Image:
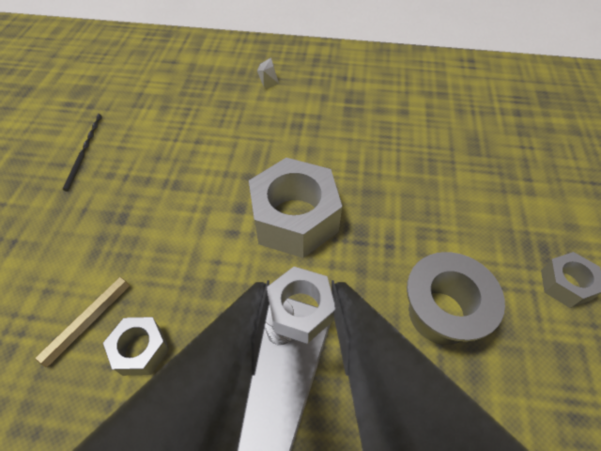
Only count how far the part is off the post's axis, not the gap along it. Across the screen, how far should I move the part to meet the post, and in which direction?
7.8 mm to the left

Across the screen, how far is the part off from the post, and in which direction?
7.8 mm to the right

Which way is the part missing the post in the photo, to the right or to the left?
It's missing it to the right.

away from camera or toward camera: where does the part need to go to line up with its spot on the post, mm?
away from camera, 6.2 mm

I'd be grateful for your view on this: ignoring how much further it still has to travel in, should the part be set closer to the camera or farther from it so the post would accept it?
farther
